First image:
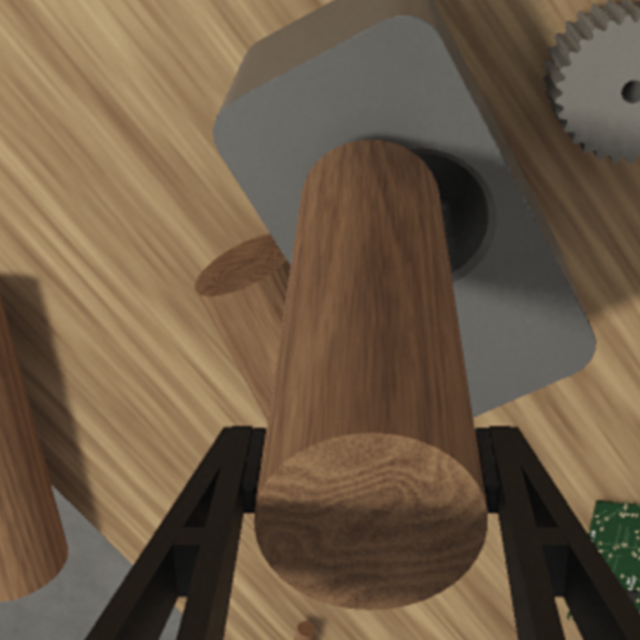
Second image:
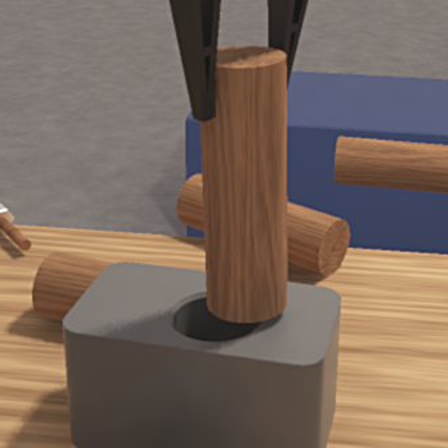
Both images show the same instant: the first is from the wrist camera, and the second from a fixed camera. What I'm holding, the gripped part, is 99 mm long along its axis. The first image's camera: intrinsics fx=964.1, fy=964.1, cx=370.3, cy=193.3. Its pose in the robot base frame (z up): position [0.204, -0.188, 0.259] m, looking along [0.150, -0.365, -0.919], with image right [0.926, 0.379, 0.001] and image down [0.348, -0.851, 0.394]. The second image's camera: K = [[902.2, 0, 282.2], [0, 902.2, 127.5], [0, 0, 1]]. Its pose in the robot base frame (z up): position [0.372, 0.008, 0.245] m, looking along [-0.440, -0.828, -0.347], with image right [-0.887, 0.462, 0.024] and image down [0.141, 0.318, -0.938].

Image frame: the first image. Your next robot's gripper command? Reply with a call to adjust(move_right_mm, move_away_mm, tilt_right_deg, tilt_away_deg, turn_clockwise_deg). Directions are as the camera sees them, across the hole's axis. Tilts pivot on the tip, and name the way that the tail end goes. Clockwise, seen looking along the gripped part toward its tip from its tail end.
adjust(10.8, 6.9, 0, -2, 0)
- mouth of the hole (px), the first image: (417, 221)
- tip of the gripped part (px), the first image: (370, 203)
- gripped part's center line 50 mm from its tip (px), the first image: (370, 324)
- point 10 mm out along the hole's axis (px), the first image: (419, 240)
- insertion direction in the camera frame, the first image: [0.00, -0.39, 0.92]
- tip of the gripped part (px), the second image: (247, 301)
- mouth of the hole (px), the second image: (216, 314)
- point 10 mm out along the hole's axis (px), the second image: (216, 292)
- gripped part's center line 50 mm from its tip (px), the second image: (244, 183)
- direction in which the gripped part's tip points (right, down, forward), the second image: [0.01, 0.95, 0.32]
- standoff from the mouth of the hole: 3.5 mm
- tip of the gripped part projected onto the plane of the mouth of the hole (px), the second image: (247, 309)
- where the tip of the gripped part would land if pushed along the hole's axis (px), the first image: (370, 197)

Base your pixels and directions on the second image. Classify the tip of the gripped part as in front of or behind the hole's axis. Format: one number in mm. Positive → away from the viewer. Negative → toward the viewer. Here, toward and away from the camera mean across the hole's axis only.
3.9

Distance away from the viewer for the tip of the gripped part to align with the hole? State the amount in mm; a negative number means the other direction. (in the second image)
-3.9
